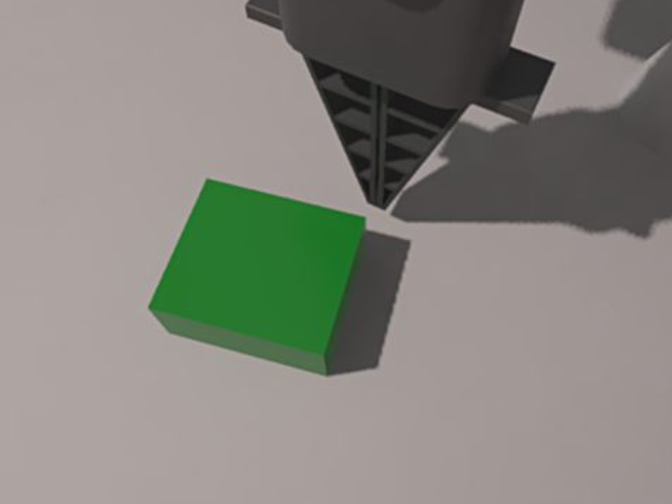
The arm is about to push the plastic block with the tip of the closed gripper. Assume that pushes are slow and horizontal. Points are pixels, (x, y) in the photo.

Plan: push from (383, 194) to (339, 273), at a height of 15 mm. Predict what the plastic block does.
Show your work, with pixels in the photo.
In the photo, it goes mostly down.
The center of mass is at (266, 276).
The push's line passes right of the center of mass.
Pushing down, right of the center of mass, turns it clockwise.
Answer: It slides, and turns clockwise by about 25° (seen from above).
